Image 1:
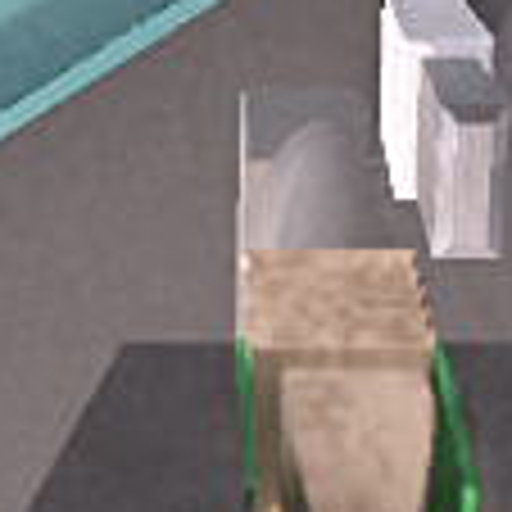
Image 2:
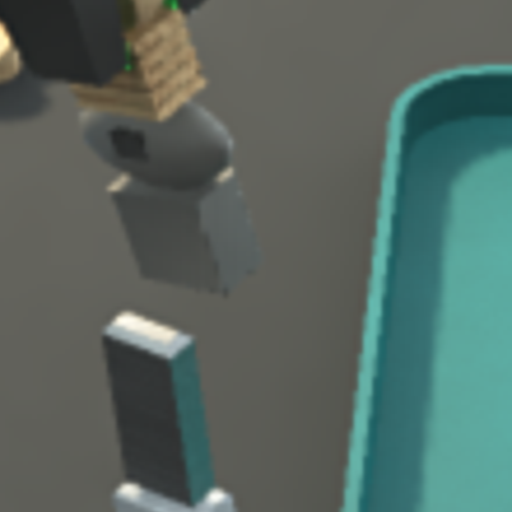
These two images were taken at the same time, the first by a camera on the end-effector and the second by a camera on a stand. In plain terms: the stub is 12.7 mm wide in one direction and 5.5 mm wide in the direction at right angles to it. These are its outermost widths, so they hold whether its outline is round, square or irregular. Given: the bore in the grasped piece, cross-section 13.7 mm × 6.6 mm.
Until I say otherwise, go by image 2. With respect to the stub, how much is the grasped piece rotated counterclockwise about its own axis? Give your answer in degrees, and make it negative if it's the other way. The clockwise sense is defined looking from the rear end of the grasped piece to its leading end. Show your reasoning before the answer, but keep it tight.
Across its leading end, its midline runs from (183, 288) to (223, 251)
Matched to the stub, that would run from (183, 288) to (223, 251)
So it's rolled about 0°
Final answer: 0

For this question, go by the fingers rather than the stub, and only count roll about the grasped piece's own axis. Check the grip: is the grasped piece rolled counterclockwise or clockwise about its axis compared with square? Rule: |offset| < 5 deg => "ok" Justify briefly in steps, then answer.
Across its leading end, its midline runs from (183, 288) to (223, 251)
Square in the fingers, that would run from (183, 288) to (223, 251)
So it's rolled about 0°
Final answer: ok

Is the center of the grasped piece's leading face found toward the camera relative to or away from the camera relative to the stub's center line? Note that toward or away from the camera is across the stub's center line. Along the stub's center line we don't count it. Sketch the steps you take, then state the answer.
Image 2: leading end at (203, 269), stub at (146, 327)
Image 1: leading end at (299, 189), stub at (472, 185)
Let g be the gap along the axis, d the offset away from image 2's camera, and s the offset to the right in image 2
s ≈ 9.4 mm
In image 2 it looks 7.3 mm out along the axis: 0.81 g + 0.58 d - 0.01 s = 7.3
In image 1 it looks -12.6 mm across the axis (right is positive): -0.95 d - 0.31 s = -12.6
Solving: g = 1.8 mm, d = 10.2 mm
Final answer: Away

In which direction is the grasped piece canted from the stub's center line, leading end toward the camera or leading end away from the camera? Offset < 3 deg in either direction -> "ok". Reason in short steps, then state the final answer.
If it were straight, the grasped piece would be seen about 55° from end-on
It's seen about 60° from end-on
Its rear end leans 60 - 55 = 5° away from the camera, so its leading end points toward the camera
Final answer: Toward

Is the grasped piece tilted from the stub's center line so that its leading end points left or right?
Right

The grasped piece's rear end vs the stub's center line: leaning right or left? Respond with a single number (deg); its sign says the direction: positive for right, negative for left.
-10
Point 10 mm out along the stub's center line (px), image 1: (483, 213)
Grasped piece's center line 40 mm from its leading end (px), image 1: (334, 441)
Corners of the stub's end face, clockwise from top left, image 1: (458, 123), (493, 124), (485, 246), (451, 245)
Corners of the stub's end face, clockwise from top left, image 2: (113, 322), (125, 312), (179, 333), (167, 342)
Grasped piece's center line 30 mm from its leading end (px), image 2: (142, 97)
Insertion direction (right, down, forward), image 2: [0.01, 0.77, 0.64]
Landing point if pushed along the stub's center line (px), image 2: (204, 279)
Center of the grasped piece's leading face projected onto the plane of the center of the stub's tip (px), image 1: (299, 184)
